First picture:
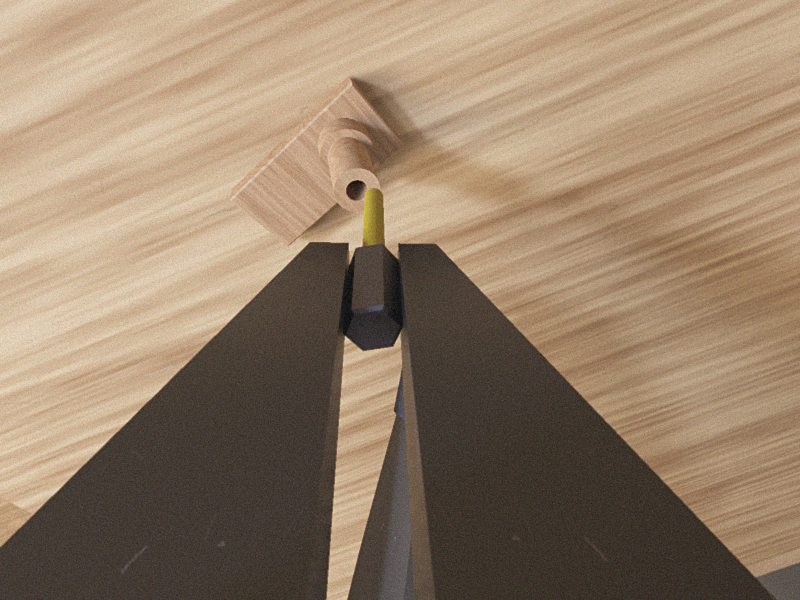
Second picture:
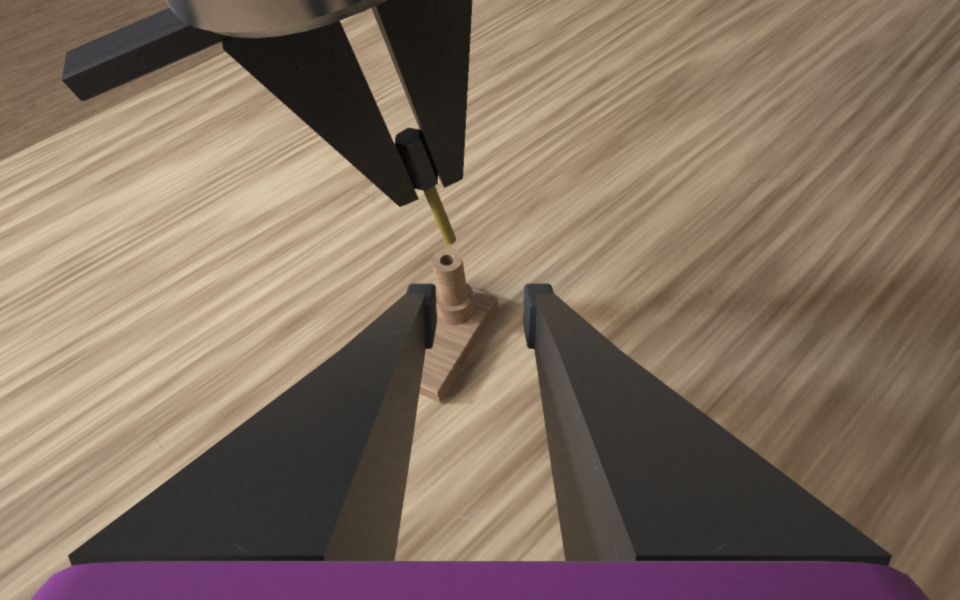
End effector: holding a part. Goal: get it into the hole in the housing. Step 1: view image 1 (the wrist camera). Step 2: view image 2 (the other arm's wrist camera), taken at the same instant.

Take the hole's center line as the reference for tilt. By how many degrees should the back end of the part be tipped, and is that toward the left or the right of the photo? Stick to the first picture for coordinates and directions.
7.7°, toward the right.
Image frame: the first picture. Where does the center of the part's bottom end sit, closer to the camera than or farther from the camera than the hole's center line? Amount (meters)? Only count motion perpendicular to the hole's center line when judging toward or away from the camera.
Closer, 0.0009 m
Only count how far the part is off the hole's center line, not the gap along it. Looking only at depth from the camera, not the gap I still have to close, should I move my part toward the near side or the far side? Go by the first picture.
Toward the far side.
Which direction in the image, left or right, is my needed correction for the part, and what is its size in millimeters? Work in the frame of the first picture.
Left, 3.2 mm
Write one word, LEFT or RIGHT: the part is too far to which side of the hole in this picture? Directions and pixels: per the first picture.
RIGHT
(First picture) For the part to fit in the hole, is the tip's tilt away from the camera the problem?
Yes
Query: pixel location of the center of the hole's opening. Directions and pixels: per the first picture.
(357, 190)
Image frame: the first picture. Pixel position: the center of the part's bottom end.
(374, 197)
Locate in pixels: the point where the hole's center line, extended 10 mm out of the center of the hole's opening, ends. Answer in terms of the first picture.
(362, 210)
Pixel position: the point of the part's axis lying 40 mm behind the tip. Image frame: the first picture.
(373, 306)
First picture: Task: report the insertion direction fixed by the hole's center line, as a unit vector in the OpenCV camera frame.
[-0.19, -0.60, 0.78]
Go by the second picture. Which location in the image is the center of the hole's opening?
(447, 259)
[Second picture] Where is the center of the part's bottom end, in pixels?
(450, 239)
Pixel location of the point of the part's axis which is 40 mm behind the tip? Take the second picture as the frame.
(413, 151)
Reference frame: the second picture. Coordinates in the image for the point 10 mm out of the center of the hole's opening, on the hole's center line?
(443, 240)
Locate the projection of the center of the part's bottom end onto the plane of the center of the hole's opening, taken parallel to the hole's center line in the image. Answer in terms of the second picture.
(453, 253)
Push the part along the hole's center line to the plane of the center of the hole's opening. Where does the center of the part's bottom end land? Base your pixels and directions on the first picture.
(369, 183)
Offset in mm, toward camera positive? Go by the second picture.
-2.3 mm
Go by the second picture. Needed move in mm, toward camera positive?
2.3 mm
